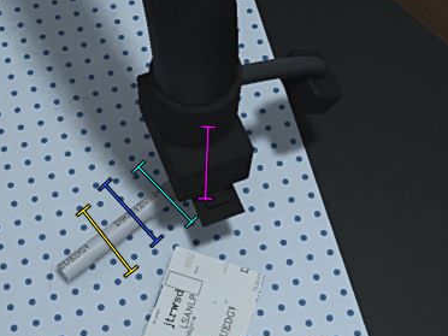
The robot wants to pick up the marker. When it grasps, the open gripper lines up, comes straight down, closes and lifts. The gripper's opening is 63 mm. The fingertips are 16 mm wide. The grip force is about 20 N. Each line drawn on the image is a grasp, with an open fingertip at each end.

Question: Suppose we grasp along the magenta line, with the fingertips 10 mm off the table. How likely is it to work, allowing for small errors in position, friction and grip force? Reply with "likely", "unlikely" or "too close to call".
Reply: unlikely
